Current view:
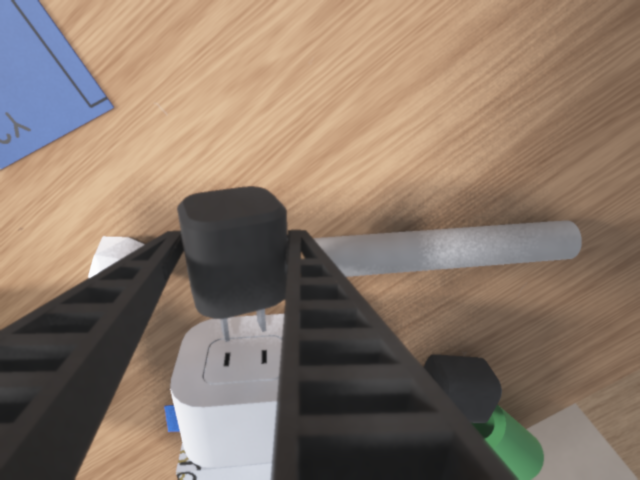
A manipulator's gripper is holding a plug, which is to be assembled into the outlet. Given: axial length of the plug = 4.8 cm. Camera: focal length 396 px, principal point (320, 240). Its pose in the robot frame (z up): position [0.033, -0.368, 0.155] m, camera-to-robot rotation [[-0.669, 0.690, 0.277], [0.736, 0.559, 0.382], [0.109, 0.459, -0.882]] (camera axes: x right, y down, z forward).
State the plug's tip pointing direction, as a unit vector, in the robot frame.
[0.75, 0.67, 0.00]

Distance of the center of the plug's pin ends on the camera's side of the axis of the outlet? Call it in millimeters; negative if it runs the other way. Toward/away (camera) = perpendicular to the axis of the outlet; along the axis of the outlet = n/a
-4.7

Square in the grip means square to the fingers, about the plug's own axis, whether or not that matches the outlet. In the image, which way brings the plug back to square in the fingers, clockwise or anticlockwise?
clockwise

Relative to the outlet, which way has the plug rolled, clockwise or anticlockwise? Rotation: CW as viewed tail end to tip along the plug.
anticlockwise

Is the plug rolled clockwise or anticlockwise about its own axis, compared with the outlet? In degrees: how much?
18 degrees anticlockwise

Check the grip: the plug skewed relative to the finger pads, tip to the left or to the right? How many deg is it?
0 degrees

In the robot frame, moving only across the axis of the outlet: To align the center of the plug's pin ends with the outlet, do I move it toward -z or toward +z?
+z

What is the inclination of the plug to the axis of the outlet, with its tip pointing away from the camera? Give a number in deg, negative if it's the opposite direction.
0

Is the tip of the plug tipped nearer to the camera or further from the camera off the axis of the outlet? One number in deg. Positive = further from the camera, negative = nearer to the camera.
0

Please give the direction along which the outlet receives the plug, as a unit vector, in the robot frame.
[0.75, 0.67, 0.00]

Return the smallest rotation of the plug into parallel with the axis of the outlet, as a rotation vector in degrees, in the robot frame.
[0, 0, 0]

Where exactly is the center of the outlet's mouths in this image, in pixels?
(245, 357)

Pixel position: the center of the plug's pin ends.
(244, 331)

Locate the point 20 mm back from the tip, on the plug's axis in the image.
(239, 283)

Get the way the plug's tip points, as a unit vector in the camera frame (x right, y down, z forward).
[-0.01, 0.89, 0.46]

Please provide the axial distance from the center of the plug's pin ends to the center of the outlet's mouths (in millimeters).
7.8

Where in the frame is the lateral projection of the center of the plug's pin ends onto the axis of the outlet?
(243, 340)

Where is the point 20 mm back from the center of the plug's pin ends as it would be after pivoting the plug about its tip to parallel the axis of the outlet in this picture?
(239, 283)

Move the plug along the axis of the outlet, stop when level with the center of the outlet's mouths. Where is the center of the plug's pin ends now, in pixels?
(245, 348)
